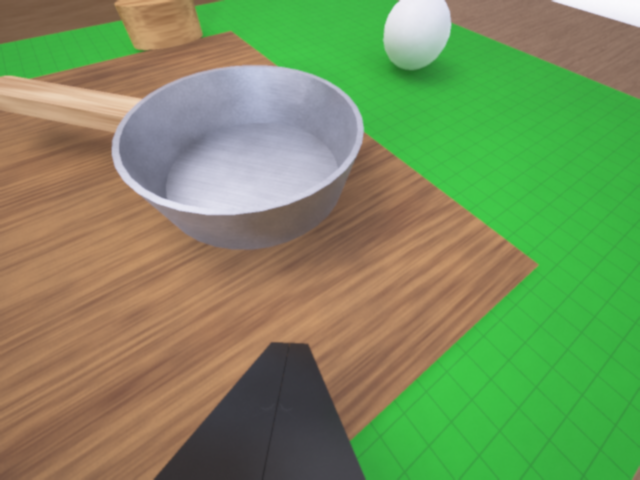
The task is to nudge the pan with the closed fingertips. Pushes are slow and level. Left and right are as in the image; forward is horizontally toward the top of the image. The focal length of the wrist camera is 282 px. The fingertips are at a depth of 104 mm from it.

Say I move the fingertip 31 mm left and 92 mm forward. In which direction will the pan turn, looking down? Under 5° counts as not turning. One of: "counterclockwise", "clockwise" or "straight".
straight
